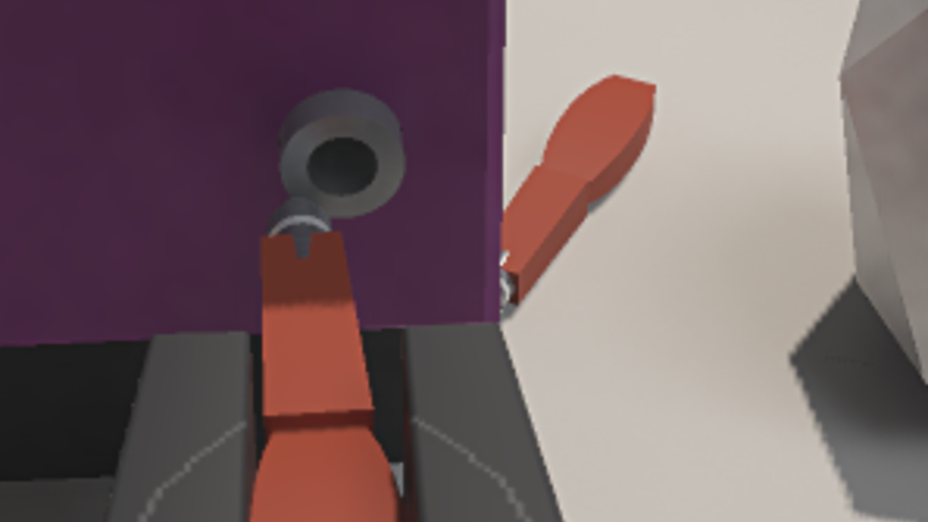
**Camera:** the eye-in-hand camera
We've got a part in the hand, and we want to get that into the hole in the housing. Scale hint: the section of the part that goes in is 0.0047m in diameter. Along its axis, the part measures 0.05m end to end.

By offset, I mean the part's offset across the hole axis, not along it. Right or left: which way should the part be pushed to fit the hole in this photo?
It should be pushed to the right.
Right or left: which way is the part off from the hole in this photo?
It's off to the left.
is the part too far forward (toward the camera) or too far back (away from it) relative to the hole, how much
too far back, 3.2 mm
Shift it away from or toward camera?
Toward
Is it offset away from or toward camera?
Away
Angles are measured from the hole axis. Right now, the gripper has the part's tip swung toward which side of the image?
Left
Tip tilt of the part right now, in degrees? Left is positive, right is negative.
+2°
